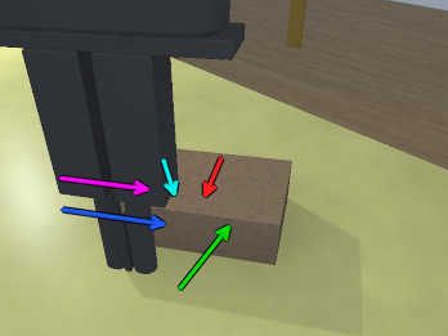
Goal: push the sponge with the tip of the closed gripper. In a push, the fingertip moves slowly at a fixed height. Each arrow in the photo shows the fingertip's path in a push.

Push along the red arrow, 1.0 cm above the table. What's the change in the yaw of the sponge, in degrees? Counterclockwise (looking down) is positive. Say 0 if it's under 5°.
0
